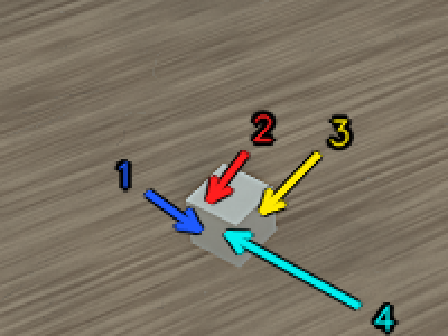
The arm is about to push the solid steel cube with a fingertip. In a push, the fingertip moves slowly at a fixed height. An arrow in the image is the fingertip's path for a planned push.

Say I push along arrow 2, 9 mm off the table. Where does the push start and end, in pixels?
From (244, 154) to (210, 199)

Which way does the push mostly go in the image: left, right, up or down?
down

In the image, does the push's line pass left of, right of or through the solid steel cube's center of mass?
Left of it

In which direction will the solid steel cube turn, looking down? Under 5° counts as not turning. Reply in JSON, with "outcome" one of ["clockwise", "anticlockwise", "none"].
{"outcome": "anticlockwise"}
